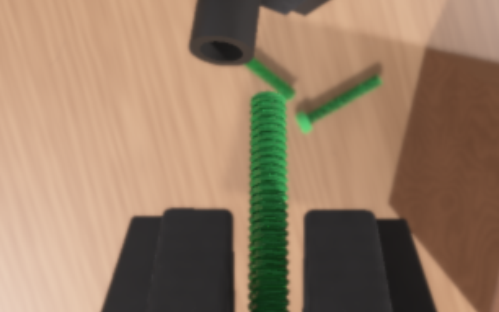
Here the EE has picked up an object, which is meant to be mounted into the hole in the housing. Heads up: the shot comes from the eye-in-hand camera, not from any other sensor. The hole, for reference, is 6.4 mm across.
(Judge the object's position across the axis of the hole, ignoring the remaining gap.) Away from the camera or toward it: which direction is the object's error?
Toward the camera.
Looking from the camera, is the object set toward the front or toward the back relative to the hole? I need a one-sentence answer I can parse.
It is set toward the front.
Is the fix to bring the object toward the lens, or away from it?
Away from the lens, 4.6 mm.
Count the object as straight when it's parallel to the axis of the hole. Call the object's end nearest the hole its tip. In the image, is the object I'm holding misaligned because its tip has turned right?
No
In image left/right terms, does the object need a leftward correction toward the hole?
Yes
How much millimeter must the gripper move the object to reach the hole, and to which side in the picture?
7.3 mm to the left
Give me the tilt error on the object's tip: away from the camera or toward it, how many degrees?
Away from the camera, 4.4°
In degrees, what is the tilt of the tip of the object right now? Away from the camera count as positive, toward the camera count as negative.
+4.4°
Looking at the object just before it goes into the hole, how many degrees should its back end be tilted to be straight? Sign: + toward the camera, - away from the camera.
-4.4°
